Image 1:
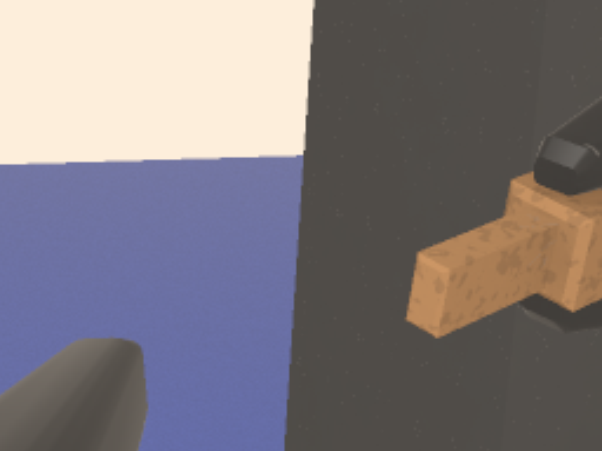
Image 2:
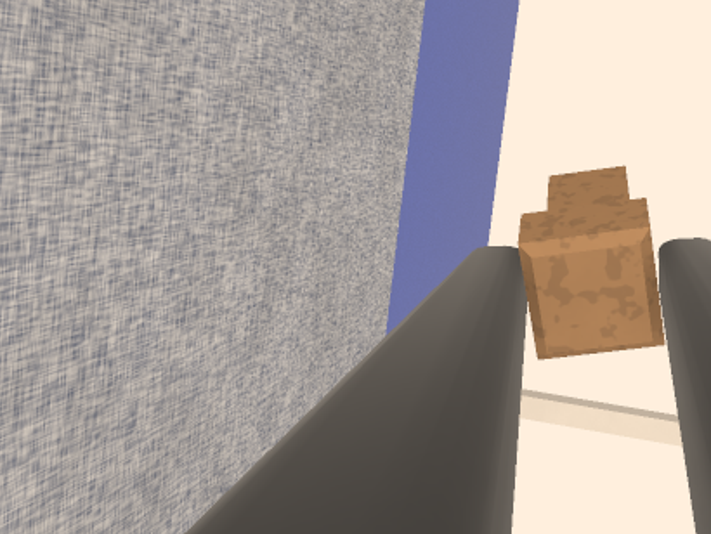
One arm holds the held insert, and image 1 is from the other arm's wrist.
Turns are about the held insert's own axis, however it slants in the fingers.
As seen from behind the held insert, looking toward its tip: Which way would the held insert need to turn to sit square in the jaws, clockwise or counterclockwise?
clockwise

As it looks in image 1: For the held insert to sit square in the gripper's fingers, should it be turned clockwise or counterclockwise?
counterclockwise

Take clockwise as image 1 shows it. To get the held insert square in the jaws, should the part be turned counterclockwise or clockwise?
counterclockwise
